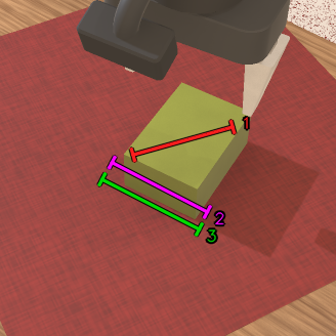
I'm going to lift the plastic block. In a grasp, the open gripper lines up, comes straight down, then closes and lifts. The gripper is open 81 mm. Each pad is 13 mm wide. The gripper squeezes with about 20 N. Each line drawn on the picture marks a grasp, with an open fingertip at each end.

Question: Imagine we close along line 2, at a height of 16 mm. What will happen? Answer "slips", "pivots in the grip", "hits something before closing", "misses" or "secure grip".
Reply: secure grip
